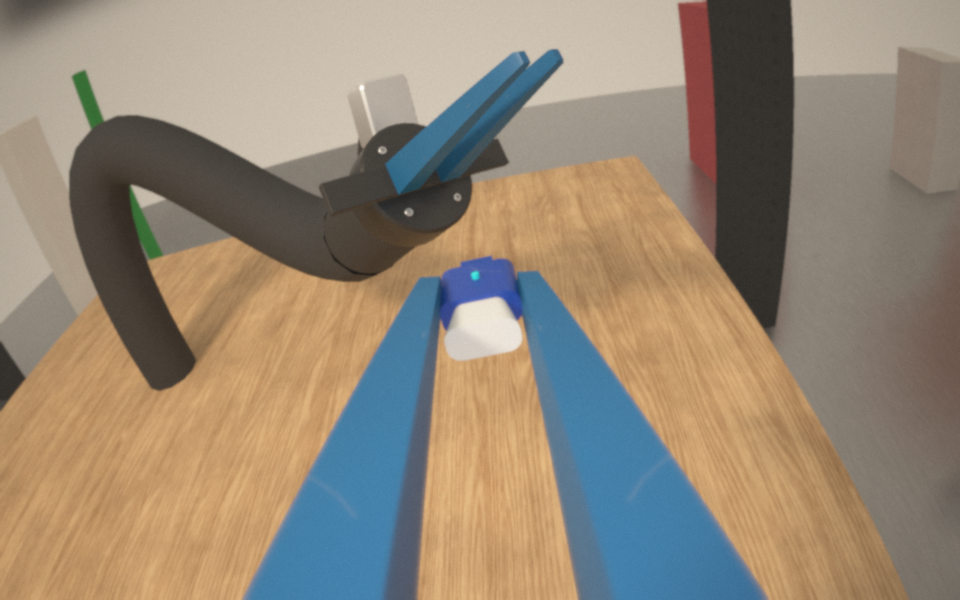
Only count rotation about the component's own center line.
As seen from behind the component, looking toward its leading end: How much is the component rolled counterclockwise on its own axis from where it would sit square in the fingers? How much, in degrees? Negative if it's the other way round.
9

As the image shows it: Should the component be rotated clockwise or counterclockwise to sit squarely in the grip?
clockwise

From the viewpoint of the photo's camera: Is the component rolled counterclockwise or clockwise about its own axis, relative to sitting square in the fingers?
counterclockwise

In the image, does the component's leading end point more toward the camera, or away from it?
away

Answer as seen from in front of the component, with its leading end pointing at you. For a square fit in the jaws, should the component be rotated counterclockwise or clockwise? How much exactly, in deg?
9 deg counterclockwise
